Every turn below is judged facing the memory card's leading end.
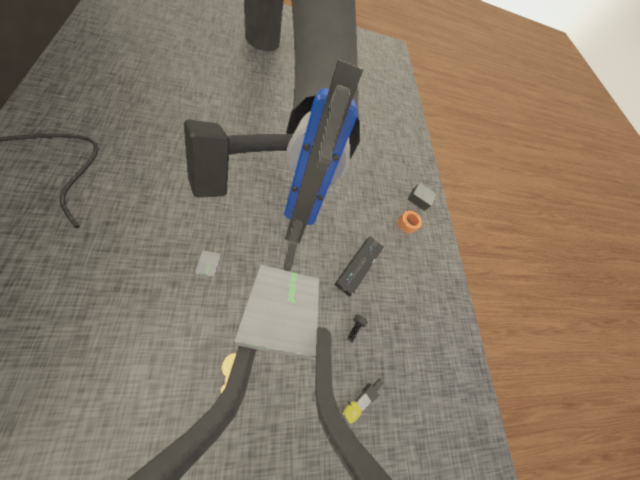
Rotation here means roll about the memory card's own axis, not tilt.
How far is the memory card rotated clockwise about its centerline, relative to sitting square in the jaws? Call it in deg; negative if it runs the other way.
-17
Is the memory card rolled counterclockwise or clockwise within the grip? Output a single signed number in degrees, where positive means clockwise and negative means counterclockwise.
-17
